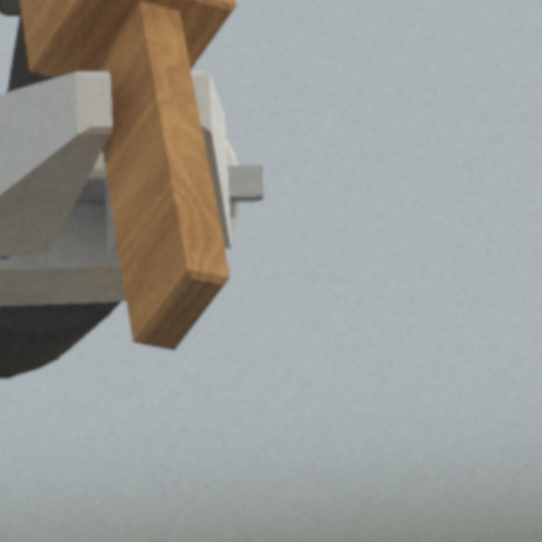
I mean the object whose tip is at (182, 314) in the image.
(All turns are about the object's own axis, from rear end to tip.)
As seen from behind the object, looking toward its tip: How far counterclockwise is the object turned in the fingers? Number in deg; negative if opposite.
19
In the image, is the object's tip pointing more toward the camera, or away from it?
toward
